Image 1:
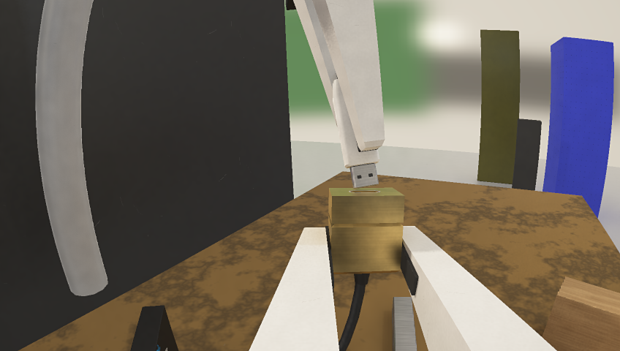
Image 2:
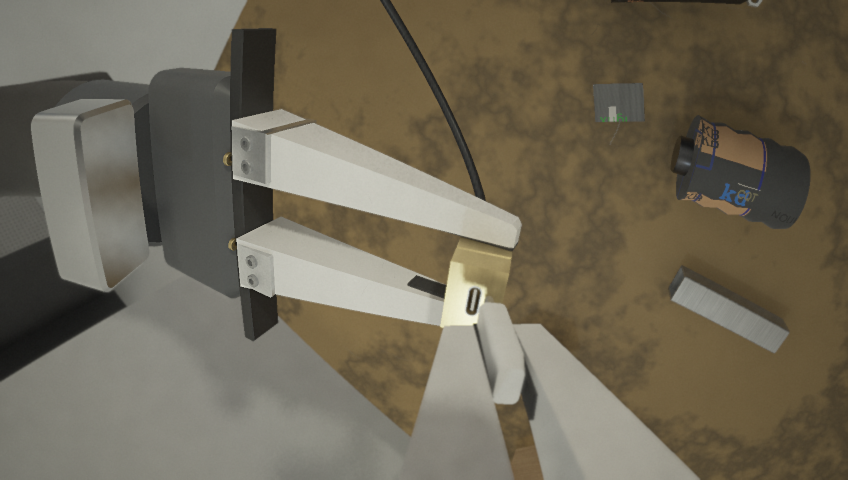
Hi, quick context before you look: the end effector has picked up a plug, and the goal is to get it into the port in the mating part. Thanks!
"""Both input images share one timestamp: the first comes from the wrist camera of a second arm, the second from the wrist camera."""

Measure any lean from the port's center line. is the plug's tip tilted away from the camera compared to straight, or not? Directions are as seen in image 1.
no

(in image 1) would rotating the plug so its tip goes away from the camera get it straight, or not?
yes

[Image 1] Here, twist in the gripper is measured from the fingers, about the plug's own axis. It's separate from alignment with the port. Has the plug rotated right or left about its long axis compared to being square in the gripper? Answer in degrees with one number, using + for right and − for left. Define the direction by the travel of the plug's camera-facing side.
-6.2

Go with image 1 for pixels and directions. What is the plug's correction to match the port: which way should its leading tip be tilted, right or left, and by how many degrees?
Left, 11.1 degrees

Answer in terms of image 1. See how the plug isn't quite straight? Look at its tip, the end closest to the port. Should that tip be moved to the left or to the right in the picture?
Left

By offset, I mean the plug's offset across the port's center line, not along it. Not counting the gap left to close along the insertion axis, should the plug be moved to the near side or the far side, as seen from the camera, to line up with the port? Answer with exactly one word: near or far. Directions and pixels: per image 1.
near

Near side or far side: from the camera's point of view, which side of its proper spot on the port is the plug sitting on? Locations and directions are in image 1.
Far side

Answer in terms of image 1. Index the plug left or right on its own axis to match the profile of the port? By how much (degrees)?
Left, 1.1°
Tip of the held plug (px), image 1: (366,186)
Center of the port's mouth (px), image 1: (364,191)
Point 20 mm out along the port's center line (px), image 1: (365,125)
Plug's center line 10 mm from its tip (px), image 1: (360,155)
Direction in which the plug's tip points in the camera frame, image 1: [0.16, 0.98, -0.10]
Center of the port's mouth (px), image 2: (473,301)
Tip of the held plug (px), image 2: (486,309)
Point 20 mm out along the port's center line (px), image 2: (460,346)
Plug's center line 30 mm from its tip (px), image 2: (504,371)
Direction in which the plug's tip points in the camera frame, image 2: [0.00, -0.29, 0.96]
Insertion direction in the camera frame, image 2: [0.23, -0.40, 0.88]
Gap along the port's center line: 1 mm
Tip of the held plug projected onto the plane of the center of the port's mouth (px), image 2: (487,308)
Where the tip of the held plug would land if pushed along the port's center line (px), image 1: (366,189)

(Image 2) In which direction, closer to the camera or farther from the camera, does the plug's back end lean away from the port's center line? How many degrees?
Closer, 9.9°

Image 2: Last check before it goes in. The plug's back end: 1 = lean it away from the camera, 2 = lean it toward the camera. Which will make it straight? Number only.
1
